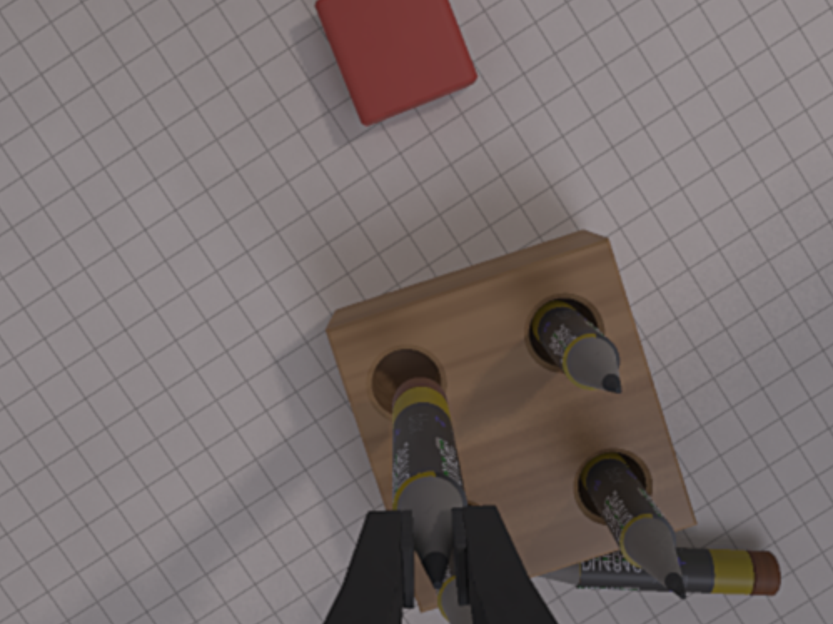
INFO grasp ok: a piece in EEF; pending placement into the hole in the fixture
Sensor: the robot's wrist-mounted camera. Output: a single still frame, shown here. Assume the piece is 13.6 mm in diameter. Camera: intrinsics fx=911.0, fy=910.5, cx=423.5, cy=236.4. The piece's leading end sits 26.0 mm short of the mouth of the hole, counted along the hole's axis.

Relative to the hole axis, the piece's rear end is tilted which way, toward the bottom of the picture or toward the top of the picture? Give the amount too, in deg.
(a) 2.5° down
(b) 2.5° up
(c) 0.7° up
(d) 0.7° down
a
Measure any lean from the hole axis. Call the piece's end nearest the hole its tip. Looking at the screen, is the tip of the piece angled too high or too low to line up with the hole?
Too high
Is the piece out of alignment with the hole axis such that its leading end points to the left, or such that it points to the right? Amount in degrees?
0.9° left
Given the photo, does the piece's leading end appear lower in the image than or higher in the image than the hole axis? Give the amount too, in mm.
1.5 mm higher
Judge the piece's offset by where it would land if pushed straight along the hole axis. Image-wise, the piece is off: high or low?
High
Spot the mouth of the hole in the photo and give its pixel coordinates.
(406, 384)
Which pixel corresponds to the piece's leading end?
(419, 403)
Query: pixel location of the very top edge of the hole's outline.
(406, 349)
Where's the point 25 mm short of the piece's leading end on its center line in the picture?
(423, 436)
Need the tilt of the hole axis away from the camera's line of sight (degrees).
13.5
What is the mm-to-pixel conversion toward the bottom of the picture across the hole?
3.6
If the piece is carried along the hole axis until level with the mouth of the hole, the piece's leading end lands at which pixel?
(418, 379)
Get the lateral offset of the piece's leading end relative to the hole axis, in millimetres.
3.7
